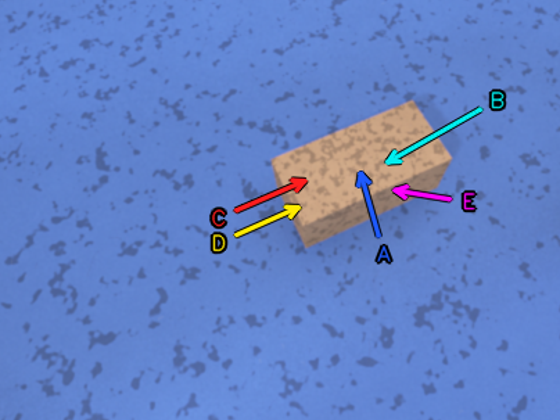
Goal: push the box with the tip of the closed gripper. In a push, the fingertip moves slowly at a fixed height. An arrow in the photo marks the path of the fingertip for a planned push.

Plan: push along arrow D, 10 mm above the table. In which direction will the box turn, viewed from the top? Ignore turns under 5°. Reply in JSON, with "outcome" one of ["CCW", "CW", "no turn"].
{"outcome": "no turn"}
